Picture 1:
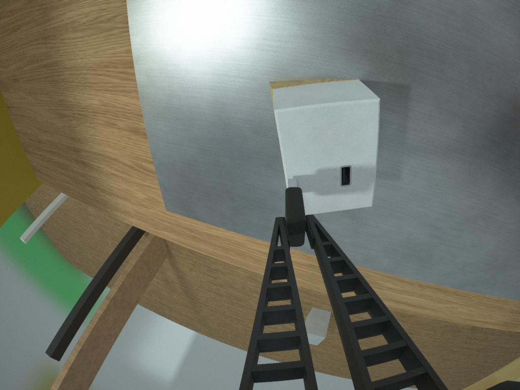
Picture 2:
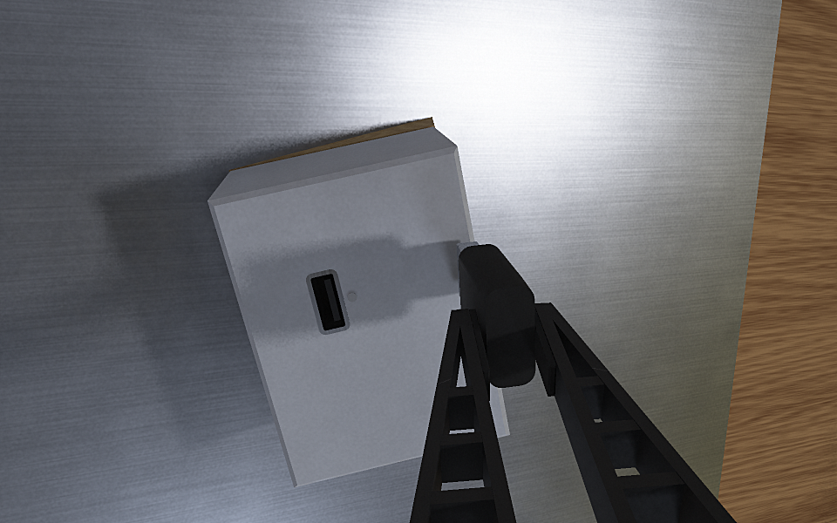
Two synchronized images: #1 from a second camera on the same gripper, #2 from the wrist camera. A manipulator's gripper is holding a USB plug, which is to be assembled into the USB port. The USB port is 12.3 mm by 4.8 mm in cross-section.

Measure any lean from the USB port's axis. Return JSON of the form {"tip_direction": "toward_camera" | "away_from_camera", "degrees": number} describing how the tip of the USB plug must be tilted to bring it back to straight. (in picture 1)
{"tip_direction": "toward_camera", "degrees": 2}
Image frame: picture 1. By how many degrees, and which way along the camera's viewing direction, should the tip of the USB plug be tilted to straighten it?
2° toward the camera
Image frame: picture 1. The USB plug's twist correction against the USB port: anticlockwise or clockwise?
The twist correction is anticlockwise.
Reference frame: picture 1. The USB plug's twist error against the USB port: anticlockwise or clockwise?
The twist error is clockwise.
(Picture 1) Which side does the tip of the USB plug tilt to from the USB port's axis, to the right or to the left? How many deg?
right, 1 deg
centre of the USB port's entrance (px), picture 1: (345, 176)
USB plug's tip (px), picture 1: (292, 187)
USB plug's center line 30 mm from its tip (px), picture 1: (295, 225)
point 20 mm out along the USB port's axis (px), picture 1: (354, 199)
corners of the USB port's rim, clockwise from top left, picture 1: (341, 167), (350, 166), (349, 184), (341, 185)
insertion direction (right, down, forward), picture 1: [0.01, -0.64, 0.77]
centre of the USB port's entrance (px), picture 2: (328, 302)
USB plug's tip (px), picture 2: (467, 268)
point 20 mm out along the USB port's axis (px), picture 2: (328, 339)
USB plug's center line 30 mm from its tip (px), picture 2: (503, 326)
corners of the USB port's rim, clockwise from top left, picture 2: (310, 278), (332, 273), (345, 325), (324, 331)
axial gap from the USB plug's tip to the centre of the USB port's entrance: 2 mm
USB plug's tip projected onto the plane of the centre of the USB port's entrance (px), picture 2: (465, 265)
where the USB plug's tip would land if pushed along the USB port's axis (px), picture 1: (291, 184)
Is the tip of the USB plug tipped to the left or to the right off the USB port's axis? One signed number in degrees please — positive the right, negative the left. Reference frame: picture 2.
-1
